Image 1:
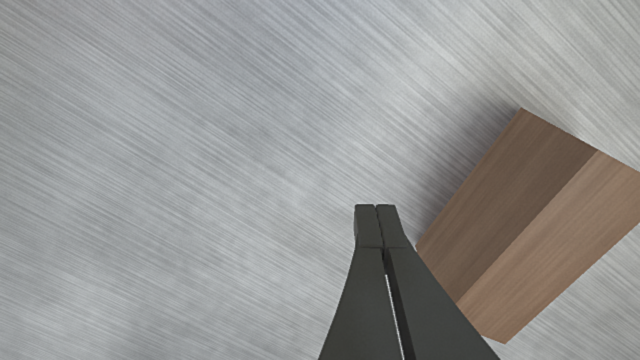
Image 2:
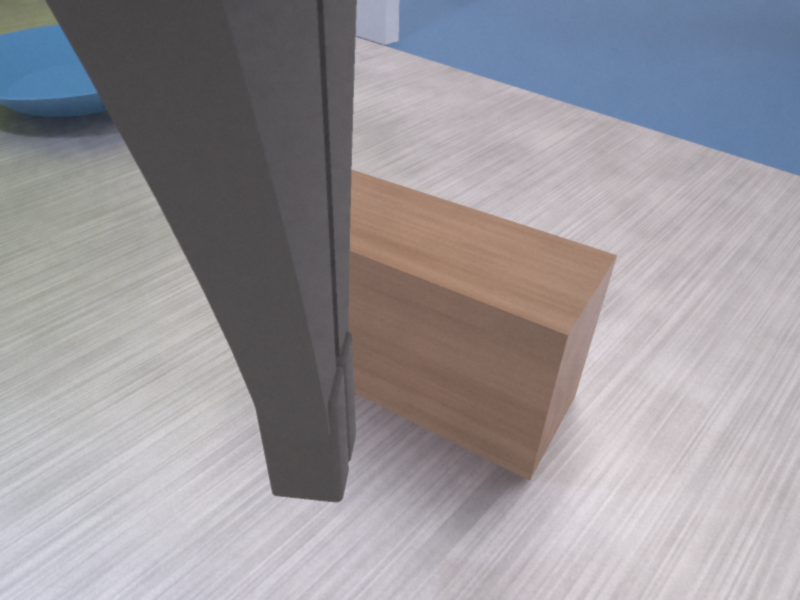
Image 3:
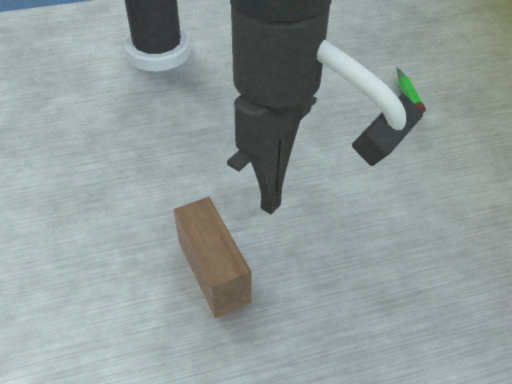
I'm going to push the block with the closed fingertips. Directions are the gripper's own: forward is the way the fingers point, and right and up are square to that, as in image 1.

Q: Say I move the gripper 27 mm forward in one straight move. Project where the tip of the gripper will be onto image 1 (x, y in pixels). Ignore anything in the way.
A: [367, 186]

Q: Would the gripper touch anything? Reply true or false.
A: false
